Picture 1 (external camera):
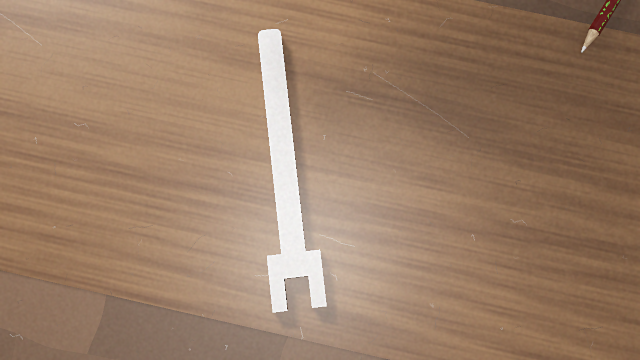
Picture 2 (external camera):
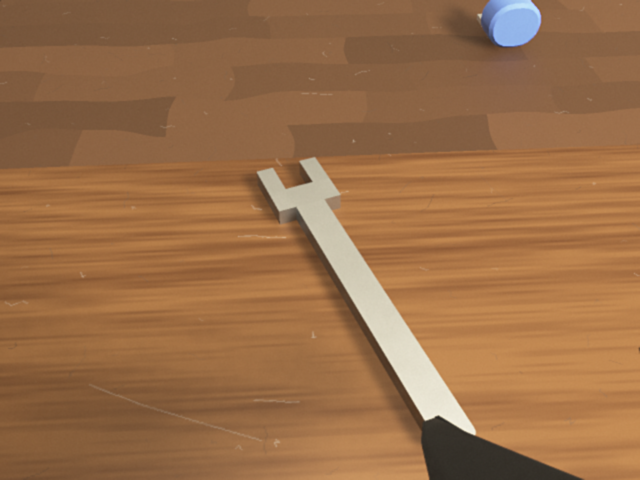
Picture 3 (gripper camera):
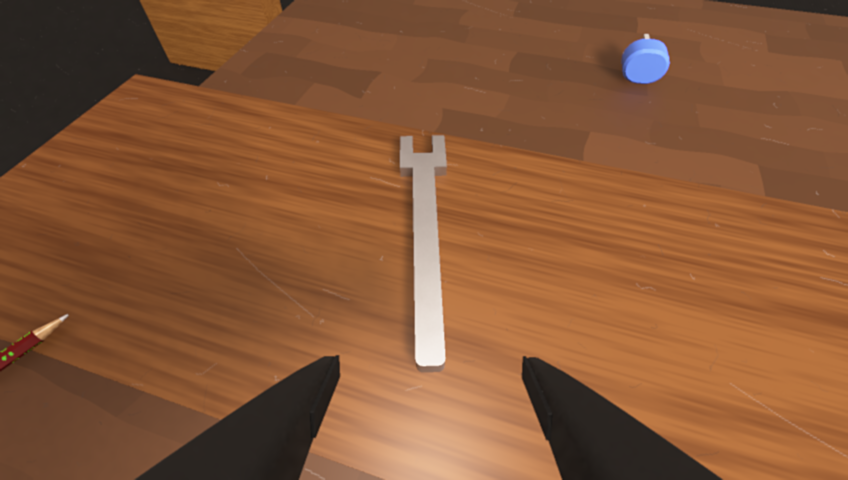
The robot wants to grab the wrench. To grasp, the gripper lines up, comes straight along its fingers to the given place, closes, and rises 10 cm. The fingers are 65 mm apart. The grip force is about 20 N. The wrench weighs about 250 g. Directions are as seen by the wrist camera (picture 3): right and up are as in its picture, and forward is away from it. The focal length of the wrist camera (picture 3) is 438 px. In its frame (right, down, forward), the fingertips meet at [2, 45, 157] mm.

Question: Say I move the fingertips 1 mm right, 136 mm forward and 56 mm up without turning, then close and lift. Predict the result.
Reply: It's held firmly, and lifts cleanly.
